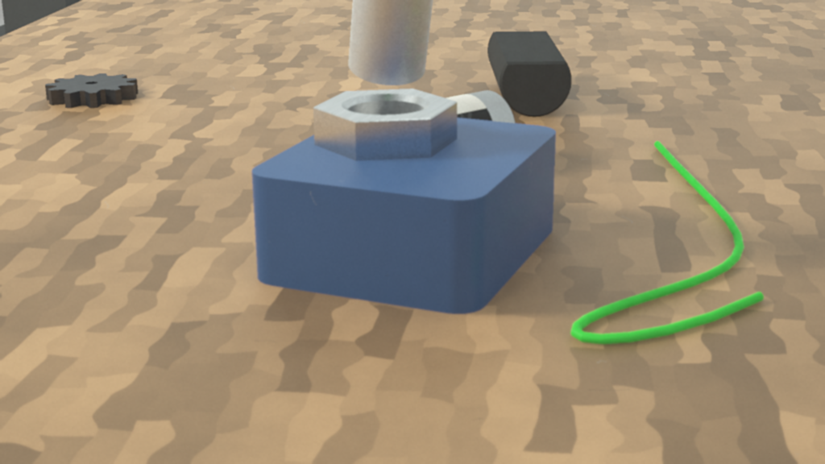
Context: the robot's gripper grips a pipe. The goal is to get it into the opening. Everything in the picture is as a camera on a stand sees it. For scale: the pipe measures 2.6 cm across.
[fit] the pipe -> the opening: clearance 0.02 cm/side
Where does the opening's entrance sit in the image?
(385, 103)
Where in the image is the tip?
(386, 66)
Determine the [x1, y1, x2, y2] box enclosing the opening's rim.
[347, 94, 424, 113]
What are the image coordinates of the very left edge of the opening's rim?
(347, 104)
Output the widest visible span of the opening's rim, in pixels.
77 px
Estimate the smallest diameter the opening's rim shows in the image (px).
19 px
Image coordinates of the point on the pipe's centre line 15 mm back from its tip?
(390, 26)
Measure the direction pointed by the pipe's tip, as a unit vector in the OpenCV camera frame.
[-0.09, 0.80, 0.59]
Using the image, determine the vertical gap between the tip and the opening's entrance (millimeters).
13.3 mm
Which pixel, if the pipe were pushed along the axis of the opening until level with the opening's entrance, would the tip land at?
(387, 104)
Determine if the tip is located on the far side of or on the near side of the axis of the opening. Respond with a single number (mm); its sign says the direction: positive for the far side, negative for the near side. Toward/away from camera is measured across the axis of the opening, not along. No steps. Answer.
-1.5
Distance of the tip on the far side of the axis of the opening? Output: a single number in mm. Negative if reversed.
-1.5
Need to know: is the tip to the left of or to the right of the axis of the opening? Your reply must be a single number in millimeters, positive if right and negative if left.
0.6
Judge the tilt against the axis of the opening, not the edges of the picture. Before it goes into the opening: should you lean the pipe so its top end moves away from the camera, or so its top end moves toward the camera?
away
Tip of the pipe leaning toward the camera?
No
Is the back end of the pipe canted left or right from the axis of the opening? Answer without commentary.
Right
